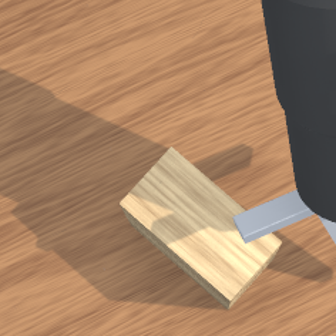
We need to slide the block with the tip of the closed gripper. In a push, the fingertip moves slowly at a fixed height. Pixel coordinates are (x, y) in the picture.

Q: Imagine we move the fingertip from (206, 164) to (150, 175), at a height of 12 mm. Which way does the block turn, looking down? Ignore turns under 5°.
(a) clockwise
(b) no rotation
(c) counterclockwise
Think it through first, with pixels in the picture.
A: In the picture, it goes mostly left.
The center of mass is at (201, 233). Projected to the push's height, it's at (201, 238).
The push's line passes above the center of mass.
Pushing left, above the center of mass, turns it counterclockwise.
Answer: c
